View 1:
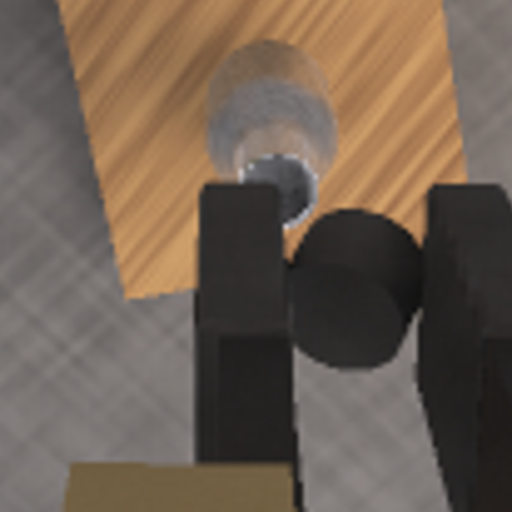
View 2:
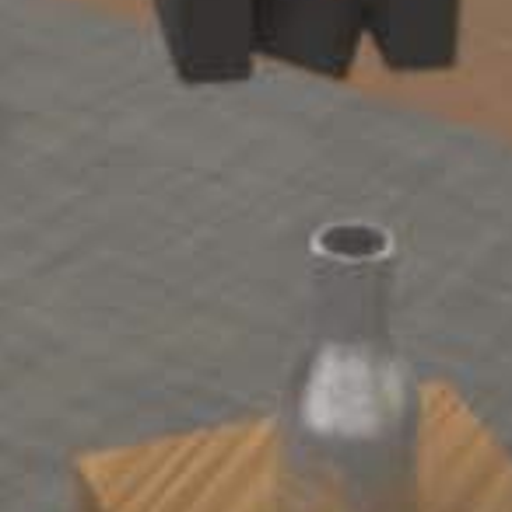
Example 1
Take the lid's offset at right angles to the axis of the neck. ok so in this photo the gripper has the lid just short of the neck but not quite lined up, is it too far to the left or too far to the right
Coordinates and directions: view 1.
too far to the right

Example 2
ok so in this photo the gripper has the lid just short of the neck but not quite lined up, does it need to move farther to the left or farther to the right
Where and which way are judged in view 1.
farther to the left

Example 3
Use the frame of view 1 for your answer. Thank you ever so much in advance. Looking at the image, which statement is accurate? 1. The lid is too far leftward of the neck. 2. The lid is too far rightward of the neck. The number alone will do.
2

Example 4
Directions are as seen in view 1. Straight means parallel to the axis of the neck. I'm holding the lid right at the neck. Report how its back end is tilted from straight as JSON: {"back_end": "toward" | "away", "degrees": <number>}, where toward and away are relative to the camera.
{"back_end": "away", "degrees": 15}

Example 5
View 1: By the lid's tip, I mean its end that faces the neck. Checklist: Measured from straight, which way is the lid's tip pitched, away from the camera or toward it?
The tip is pitched 15° toward the camera.

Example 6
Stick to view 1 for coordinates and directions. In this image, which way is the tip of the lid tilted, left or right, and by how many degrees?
Right, 24 degrees

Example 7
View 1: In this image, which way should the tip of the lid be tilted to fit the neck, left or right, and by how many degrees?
Left, 24 degrees
